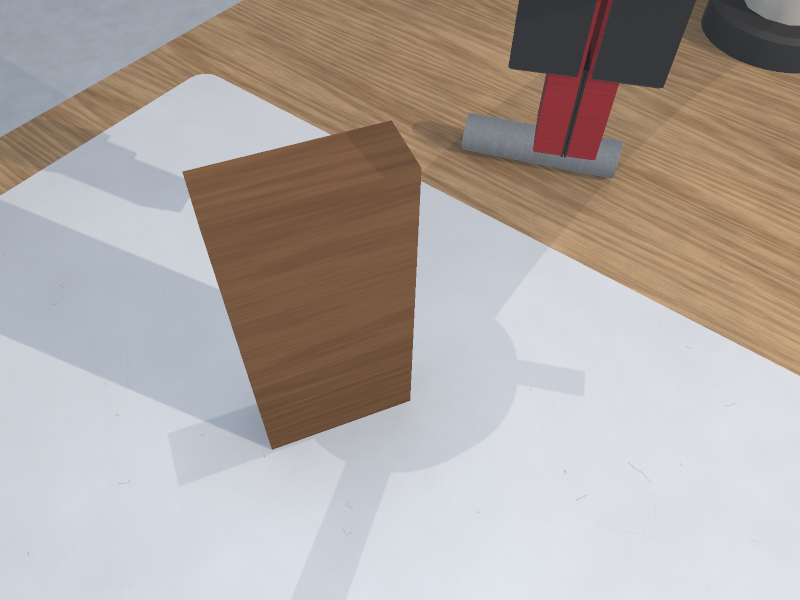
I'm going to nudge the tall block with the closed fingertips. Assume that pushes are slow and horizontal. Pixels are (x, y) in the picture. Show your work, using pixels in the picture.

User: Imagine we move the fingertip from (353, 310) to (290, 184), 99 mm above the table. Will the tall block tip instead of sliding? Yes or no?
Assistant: Center of mass: (321, 312)
The push is 99 mm up, and the edge of the base is 10 mm past the center of mass.
Tipping takes table friction over about 0.1, and most tables have more.
Answer: Yes
